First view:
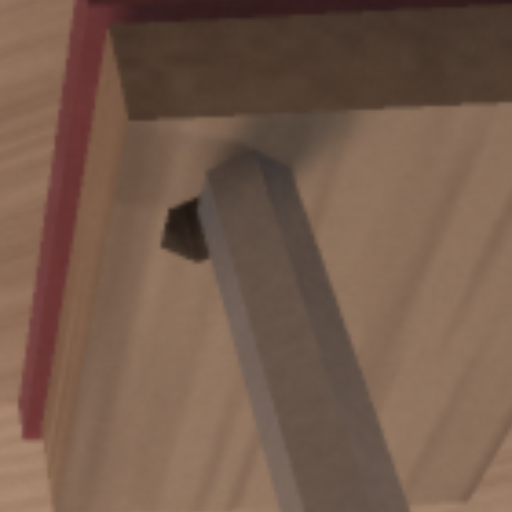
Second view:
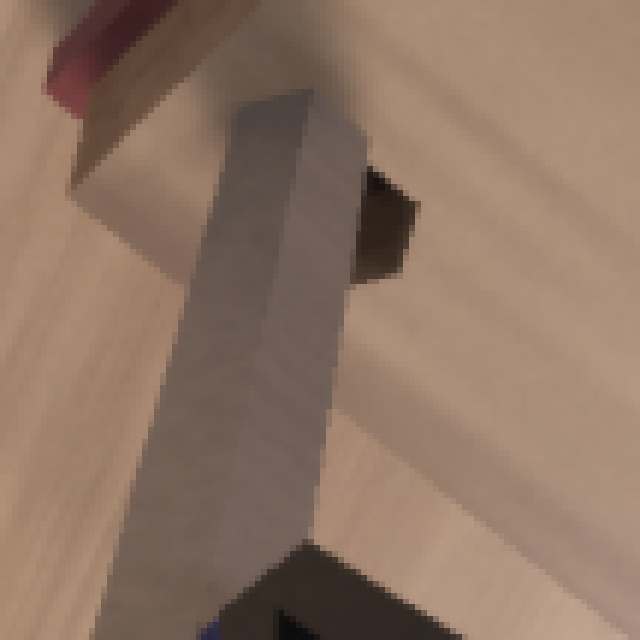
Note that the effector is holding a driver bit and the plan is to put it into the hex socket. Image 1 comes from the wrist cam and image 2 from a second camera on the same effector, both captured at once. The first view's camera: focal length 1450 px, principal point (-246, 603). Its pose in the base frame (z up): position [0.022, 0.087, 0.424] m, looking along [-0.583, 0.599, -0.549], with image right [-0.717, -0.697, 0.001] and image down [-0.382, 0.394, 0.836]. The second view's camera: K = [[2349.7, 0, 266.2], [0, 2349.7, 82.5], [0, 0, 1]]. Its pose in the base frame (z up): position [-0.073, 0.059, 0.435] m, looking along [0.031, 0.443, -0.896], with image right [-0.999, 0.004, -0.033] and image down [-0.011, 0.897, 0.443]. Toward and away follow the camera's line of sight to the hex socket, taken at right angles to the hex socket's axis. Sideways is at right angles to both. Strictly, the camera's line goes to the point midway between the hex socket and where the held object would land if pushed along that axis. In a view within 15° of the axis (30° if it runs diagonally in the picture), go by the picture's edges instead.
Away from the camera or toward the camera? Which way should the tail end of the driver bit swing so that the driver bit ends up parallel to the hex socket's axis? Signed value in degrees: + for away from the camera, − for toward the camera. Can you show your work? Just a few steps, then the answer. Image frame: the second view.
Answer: If it were straight, the driver bit would be seen about 28° from end-on
It's seen about 26° from end-on
Its tail end leans 28 - 26 = 2° toward the camera, so its tip points away from the camera
=> 2
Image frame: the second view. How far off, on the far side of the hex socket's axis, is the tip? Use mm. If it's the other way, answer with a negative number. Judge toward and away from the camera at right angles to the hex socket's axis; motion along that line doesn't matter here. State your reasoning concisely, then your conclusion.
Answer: The second view: tip at (297, 151), hex socket at (340, 225)
The first view: tip at (242, 185), hex socket at (207, 226)
Let g be the gap along the axis, d the offset away from the second view's camera, and s the offset to the right in the second view
s ≈ -2.5 mm
In the second view it looks -4.0 mm out along the axis: 0.5 g + 0.87 d + 0.02 s = -4.0
In the first view it looks -2.5 mm out along the axis: 0.7 g + 0.25 d + 0.66 s = -2.5
Solving: g = 0.5 mm, d = -4.8 mm
=> -4.8
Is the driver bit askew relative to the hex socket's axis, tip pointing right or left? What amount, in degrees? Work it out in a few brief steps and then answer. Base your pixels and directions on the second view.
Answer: Tip at (297, 151)
30 mm back along its center line: (234, 446)
If it were straight, that would be at (283, 475)
The difference has a component of 49.7 px left
At about 23.05 px/mm, that's 49.7 / 23.05 = 2.2 mm
Its tail end leans asin(2.2 / 30) = 4° that way, so its tip points right
=> Right, 4°
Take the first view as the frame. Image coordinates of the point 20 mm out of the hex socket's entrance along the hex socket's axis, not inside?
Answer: (247, 388)
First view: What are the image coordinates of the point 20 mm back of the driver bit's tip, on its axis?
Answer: (288, 335)
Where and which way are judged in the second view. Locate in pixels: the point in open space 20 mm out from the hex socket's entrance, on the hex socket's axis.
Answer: (338, 431)
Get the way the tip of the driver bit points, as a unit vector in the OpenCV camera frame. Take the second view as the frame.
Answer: [0.10, -0.40, 0.91]
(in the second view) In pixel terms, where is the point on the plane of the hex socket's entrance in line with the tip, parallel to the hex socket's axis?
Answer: (297, 147)
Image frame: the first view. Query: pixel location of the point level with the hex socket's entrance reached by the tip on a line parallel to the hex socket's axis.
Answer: (241, 182)
